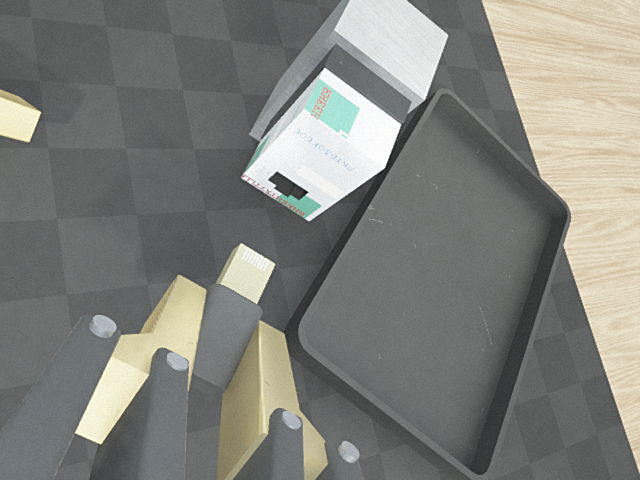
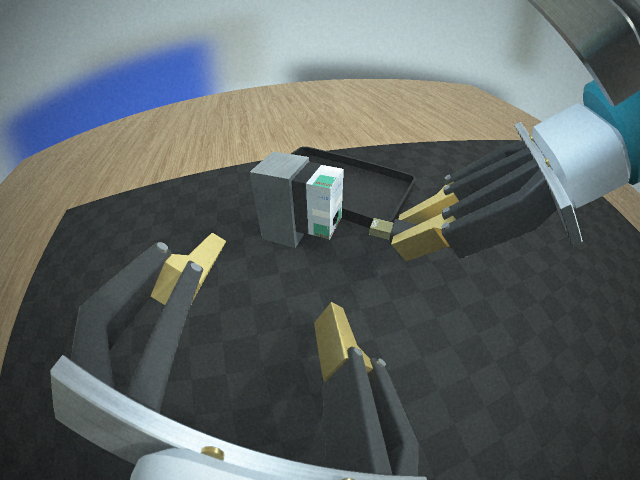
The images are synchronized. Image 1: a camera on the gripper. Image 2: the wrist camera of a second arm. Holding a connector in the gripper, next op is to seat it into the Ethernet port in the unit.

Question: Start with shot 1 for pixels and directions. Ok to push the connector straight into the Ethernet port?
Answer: Yes. It's lined up and straight, so guide it straight in.

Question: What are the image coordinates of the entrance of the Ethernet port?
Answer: [288, 186]

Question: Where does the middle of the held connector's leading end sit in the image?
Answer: [254, 256]

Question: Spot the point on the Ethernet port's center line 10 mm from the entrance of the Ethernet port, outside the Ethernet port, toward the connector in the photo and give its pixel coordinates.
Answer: [276, 210]

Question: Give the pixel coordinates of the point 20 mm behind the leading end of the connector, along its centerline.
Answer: [225, 316]

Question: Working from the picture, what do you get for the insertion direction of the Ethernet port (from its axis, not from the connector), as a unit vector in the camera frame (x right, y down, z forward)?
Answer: [0.34, -0.80, 0.49]

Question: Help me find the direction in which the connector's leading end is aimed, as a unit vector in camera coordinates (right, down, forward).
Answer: [0.34, -0.80, 0.49]

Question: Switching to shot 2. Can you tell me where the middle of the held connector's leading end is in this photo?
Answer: [371, 226]

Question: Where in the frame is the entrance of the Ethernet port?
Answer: [335, 217]

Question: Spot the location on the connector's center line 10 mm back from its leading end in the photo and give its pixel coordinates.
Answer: [384, 229]

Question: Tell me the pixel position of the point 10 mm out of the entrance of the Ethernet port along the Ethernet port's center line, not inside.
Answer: [348, 220]

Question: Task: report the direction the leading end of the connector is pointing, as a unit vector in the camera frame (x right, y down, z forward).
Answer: [-0.93, -0.25, 0.26]

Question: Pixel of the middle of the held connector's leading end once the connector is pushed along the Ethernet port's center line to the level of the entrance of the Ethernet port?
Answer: [335, 217]

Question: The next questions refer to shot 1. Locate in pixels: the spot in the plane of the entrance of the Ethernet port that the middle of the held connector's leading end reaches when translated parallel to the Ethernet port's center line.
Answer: [288, 186]
